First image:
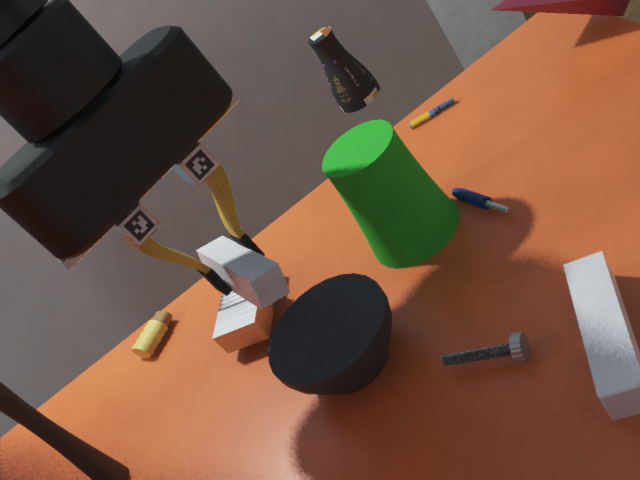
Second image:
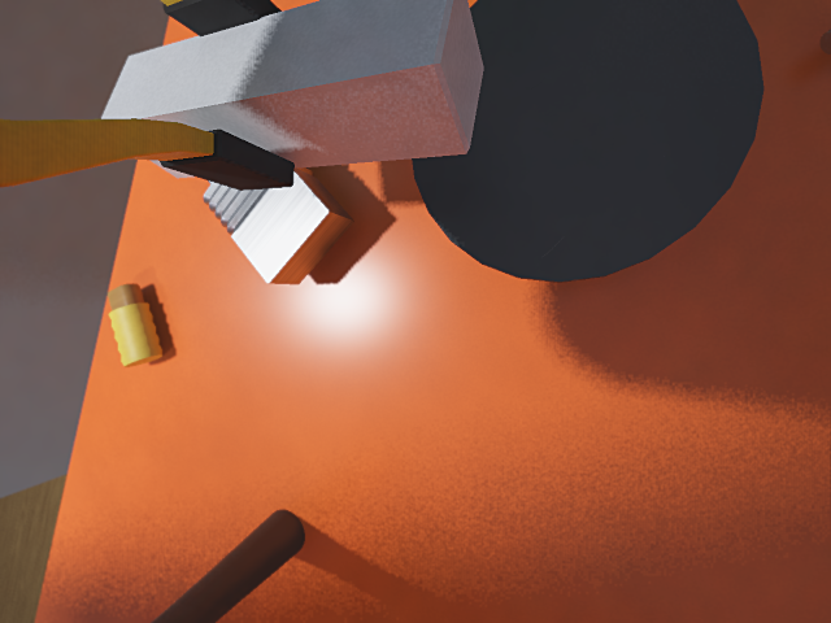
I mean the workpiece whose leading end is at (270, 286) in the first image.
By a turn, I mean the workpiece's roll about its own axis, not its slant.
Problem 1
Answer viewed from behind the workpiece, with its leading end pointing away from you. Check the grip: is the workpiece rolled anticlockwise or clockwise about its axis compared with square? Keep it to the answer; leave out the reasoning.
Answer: anticlockwise
